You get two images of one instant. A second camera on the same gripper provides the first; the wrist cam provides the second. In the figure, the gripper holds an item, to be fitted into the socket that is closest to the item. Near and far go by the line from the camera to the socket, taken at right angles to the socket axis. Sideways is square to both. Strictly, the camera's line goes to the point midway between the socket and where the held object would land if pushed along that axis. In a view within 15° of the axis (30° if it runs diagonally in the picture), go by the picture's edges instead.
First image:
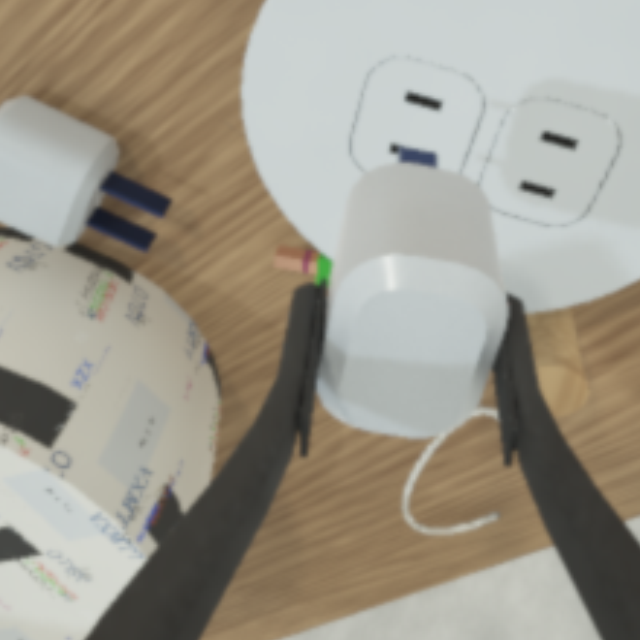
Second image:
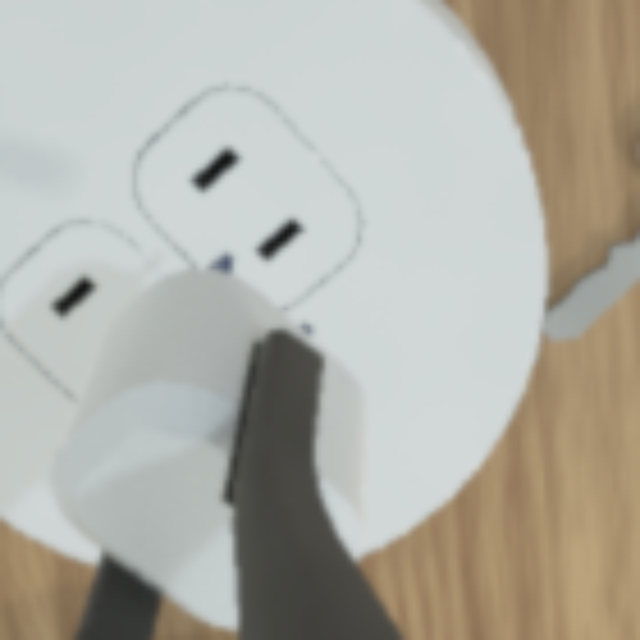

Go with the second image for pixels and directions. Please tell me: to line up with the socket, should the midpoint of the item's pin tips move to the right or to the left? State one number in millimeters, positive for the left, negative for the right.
5.2
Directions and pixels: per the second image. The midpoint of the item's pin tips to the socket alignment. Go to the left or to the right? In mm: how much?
left, 5.2 mm
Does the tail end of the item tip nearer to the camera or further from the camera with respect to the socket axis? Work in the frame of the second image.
further
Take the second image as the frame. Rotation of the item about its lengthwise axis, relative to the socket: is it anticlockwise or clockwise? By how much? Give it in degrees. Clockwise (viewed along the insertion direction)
anticlockwise, 3 deg
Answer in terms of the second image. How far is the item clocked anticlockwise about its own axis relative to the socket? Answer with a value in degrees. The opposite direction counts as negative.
3
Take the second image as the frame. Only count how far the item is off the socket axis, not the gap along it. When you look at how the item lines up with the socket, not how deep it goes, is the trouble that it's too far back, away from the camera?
Yes
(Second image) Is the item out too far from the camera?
Yes
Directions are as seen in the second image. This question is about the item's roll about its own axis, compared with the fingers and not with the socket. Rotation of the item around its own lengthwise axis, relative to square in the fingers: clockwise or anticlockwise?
clockwise
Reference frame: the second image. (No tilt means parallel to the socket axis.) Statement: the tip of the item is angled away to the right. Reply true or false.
false
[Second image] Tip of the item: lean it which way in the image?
Right
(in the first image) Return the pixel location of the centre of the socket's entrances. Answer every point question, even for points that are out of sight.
(415, 127)
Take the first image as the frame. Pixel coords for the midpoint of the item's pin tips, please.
(409, 184)
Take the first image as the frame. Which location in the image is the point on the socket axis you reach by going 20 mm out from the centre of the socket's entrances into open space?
(402, 186)
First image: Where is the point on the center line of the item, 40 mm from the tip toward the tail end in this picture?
(409, 344)
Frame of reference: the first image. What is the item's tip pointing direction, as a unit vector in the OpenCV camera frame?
[0.00, -0.47, 0.88]
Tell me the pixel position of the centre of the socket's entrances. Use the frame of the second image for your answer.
(247, 205)
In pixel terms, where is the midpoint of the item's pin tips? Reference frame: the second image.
(252, 304)
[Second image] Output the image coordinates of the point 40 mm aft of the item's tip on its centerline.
(210, 505)
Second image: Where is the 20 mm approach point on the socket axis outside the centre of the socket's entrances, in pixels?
(227, 248)
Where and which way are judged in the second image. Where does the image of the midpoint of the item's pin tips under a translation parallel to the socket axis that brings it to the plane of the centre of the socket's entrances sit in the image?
(275, 239)
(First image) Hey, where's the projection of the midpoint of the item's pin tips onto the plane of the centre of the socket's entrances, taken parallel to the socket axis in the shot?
(425, 103)
